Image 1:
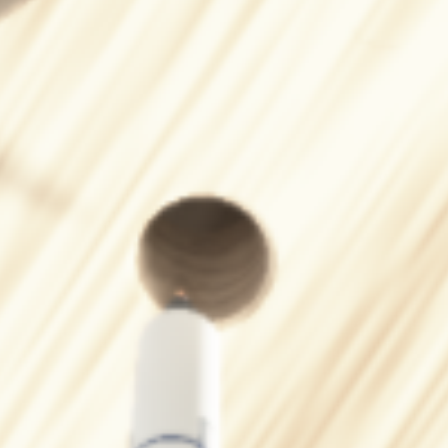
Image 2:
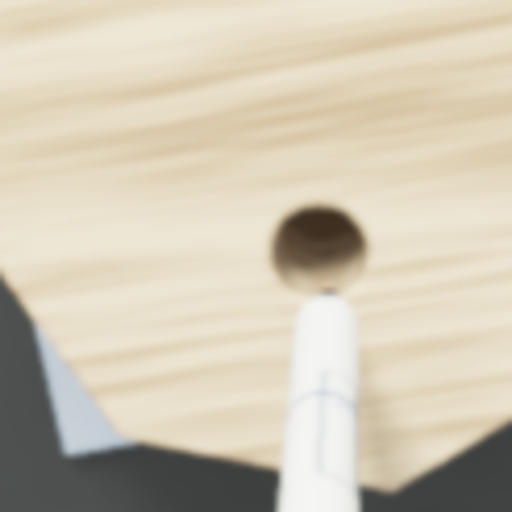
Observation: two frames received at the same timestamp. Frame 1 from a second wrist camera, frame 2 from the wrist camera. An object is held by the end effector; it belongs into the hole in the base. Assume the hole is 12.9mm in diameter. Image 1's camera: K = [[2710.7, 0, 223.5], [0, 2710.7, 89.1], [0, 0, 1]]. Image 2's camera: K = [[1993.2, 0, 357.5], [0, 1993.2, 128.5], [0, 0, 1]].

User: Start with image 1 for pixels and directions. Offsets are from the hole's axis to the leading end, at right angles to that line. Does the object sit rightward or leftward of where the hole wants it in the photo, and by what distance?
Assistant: Leftward, 2 mm
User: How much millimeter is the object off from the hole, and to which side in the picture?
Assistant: 2 mm to the left
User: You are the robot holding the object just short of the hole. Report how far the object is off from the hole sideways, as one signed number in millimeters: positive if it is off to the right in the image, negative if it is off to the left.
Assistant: -2 mm
